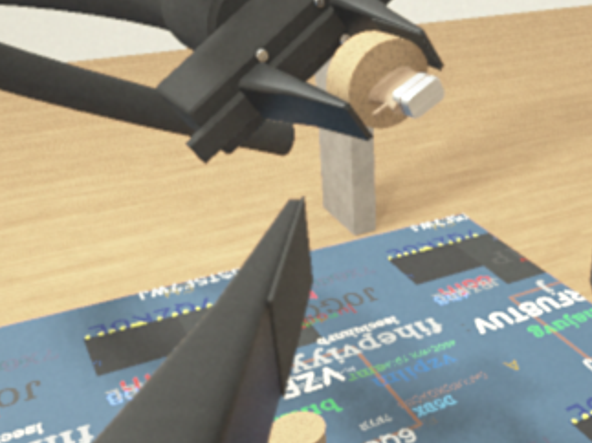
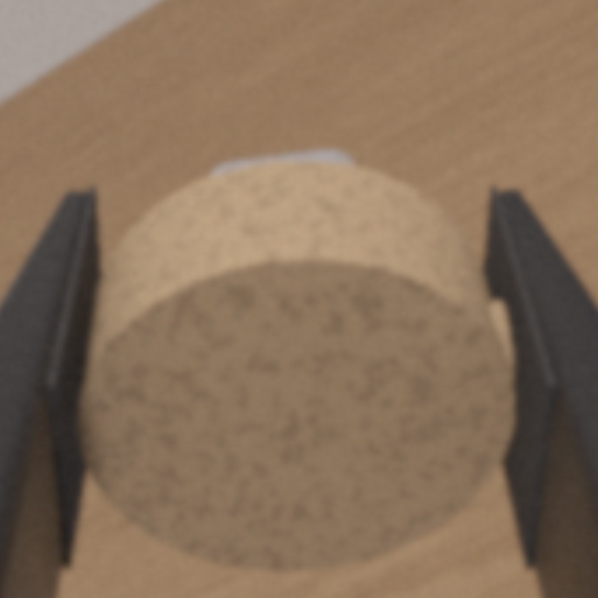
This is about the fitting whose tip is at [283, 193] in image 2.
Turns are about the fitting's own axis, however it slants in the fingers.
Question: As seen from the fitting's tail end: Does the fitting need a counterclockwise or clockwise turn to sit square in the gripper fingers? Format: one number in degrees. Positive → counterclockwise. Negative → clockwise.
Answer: -8
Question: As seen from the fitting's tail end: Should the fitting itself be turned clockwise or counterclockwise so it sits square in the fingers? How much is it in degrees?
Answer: clockwise, 8 degrees
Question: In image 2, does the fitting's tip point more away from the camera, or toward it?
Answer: away
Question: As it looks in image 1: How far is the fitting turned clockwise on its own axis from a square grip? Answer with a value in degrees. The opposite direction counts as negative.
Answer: 8
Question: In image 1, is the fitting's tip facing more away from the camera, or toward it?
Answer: toward
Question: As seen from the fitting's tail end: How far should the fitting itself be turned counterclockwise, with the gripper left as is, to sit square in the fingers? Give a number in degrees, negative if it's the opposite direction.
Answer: -8
